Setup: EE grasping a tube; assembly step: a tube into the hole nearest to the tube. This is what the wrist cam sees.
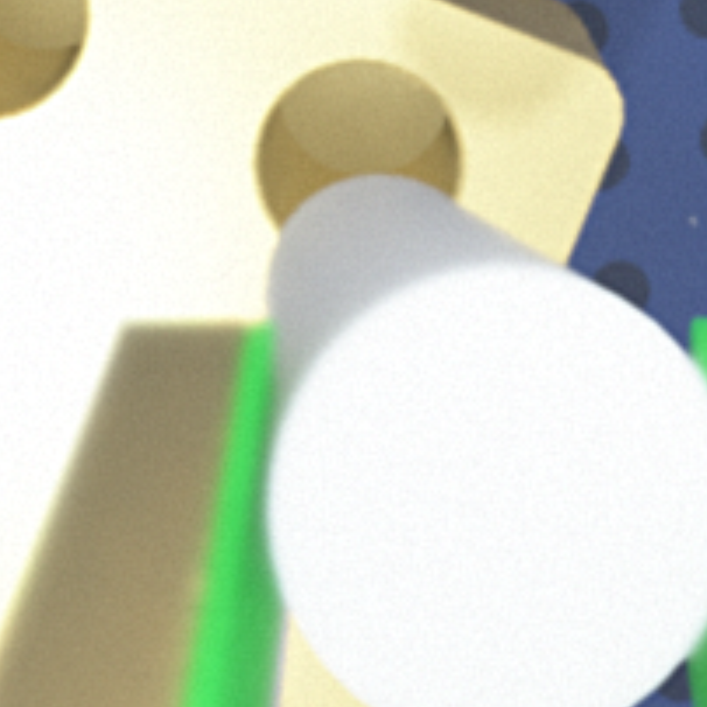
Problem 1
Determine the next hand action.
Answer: Tilt the tube's rear end 3.5° left and 9.5° toward the bottom of the picture, pivoting on its tip. Move the tube 2 mm left and 1 mm toward the top of the picture. Then guide it straight in.

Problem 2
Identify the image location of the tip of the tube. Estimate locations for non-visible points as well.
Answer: (377, 290)

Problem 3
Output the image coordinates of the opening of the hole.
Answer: (359, 165)

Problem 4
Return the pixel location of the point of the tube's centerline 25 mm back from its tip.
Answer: (398, 325)

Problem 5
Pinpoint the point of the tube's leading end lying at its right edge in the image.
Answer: (480, 288)

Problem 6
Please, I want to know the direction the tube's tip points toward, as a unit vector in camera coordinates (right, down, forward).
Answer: [-0.10, 0.10, 0.99]

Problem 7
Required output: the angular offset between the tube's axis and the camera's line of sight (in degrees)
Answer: 5.8

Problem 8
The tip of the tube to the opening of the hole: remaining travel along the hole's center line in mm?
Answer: Unclear from nearly end-on: about 37 to 59 mm. A side view would settle it.

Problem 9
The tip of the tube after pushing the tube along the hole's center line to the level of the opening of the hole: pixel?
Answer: (381, 172)

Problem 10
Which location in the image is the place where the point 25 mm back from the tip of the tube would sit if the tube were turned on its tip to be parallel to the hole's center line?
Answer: (374, 392)

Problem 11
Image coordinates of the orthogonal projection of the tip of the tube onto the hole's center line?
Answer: (350, 281)

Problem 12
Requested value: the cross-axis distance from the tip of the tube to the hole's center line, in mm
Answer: 2
